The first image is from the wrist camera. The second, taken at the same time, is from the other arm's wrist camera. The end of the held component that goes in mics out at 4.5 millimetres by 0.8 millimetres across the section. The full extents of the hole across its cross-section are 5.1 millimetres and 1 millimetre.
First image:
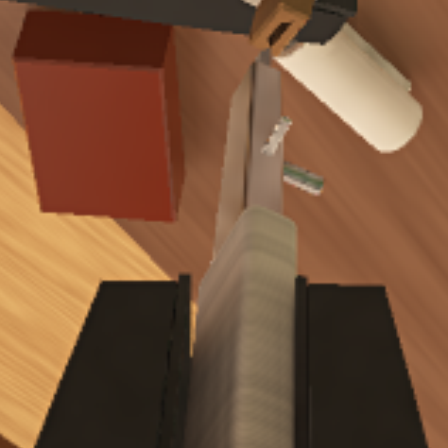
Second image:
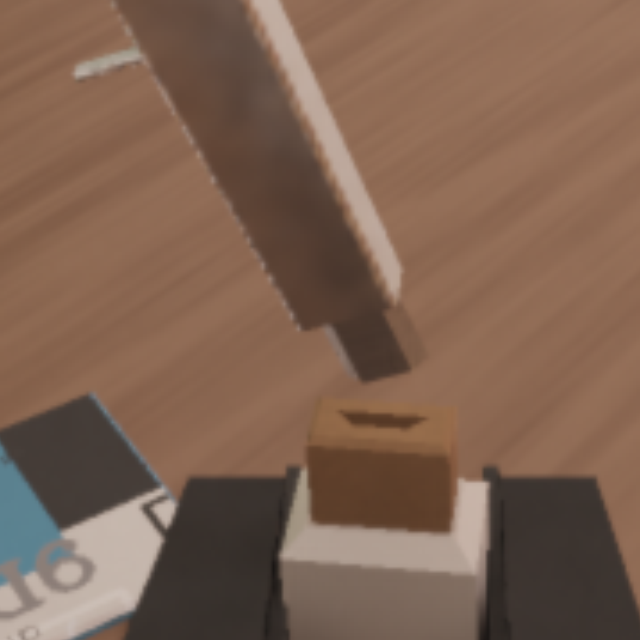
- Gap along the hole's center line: 4.5 mm
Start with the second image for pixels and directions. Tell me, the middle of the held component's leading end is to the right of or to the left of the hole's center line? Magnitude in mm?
0.4 mm right
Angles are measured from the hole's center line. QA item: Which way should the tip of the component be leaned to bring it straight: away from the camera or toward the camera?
The tip should be leaned 3° away from the camera.
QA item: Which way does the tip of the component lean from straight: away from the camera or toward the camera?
The tip leans 3° toward the camera.
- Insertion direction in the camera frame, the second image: [0.02, 0.86, 0.51]
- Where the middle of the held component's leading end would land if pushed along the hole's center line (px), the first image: [265, 31]
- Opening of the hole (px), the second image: [381, 420]
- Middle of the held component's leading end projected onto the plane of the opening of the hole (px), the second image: [390, 437]
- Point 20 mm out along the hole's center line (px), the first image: [242, 180]
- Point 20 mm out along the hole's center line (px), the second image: [367, 109]
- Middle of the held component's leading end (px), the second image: [388, 372]
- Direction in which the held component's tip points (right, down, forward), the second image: [0.36, 0.81, 0.45]
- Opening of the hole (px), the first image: [277, 33]
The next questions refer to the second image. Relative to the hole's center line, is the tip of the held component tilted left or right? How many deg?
20 degrees right
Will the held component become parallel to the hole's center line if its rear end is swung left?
No
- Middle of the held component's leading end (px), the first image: [257, 62]
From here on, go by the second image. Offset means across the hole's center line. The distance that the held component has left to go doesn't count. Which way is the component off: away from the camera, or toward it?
toward
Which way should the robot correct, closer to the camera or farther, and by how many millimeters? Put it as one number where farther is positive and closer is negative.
+1.3 mm
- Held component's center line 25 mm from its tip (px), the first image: [250, 199]
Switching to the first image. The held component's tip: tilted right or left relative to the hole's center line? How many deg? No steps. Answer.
5 degrees left
